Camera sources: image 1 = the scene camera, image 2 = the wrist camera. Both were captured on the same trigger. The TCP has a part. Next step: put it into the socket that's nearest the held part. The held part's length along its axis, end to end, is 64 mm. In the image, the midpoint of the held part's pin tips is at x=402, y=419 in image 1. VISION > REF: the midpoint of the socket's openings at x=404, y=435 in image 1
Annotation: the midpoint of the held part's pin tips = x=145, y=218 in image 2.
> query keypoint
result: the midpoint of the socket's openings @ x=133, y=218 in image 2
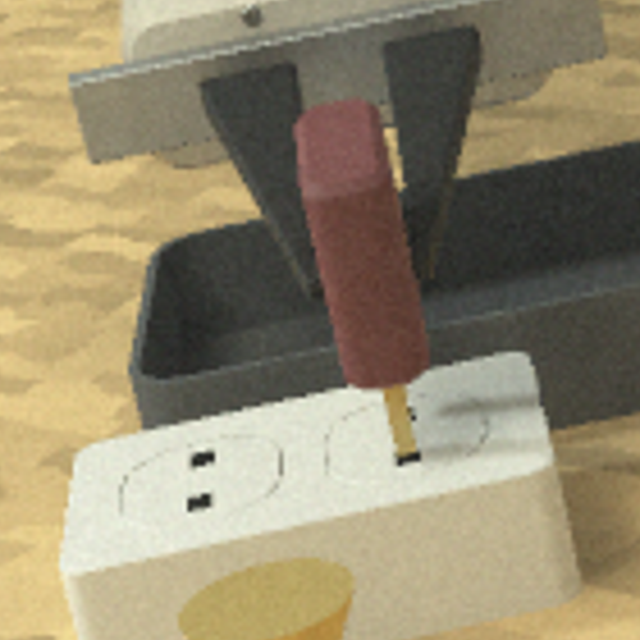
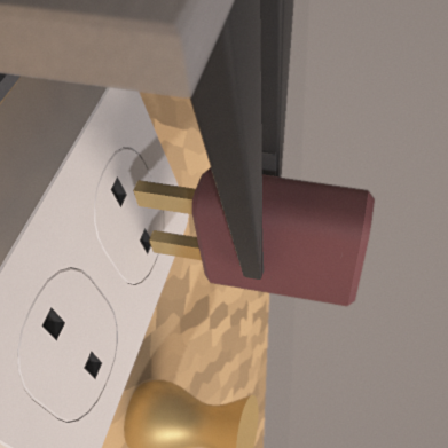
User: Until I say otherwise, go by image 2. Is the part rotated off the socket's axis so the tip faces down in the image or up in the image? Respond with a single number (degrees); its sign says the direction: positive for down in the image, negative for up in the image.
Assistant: -5

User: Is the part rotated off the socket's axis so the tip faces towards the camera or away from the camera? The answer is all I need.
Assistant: towards

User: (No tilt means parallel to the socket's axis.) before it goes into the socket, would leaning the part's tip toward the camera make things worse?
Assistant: yes

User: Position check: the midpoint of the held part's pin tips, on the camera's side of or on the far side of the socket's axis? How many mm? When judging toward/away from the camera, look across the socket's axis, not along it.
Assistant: 0 mm
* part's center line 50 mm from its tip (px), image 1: x=352, y=201
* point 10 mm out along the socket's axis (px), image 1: x=394, y=390
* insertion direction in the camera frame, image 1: [0.19, 0.94, 0.28]
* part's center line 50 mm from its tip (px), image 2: x=315, y=245
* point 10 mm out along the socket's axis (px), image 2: x=165, y=220
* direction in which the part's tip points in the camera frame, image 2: [-0.98, -0.16, 0.11]
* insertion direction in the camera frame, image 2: [-0.97, -0.08, 0.24]
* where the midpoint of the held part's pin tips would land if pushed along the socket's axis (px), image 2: x=133, y=217
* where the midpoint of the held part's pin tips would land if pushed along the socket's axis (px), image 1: x=405, y=435
